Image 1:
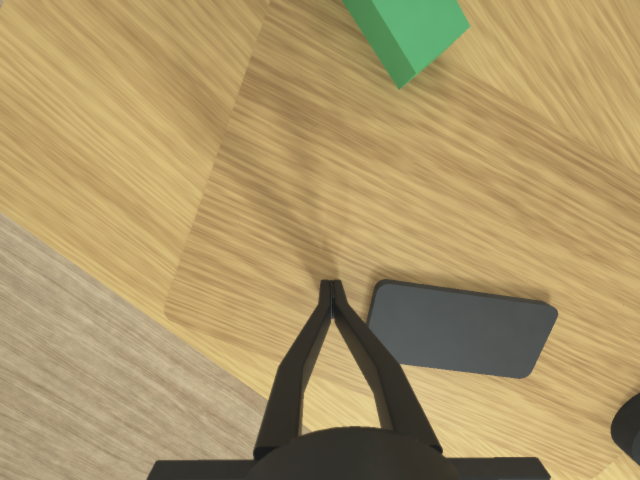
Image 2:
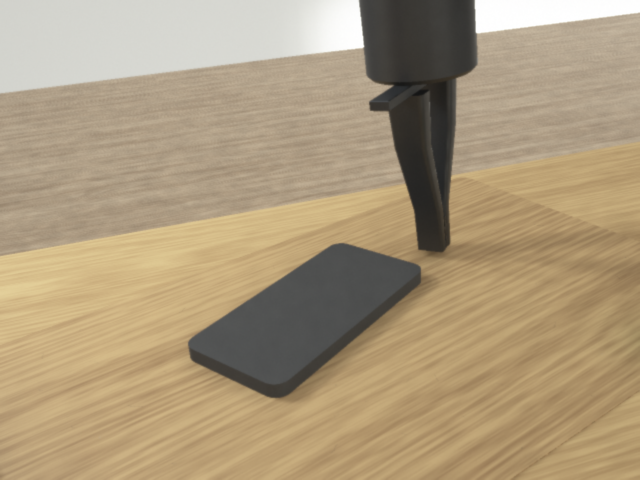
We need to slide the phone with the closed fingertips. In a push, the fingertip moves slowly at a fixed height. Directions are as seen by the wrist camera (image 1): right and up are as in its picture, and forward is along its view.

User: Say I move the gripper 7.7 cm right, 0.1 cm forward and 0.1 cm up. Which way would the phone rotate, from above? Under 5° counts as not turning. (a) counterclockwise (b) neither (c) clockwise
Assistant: c

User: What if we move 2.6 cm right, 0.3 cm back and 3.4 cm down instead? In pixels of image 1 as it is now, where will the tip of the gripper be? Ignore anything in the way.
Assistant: (364, 334)

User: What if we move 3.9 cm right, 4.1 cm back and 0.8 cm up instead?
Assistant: (396, 291)

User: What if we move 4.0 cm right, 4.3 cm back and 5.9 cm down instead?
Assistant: (399, 401)

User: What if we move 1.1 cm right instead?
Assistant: (344, 290)

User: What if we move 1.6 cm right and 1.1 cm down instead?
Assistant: (351, 304)
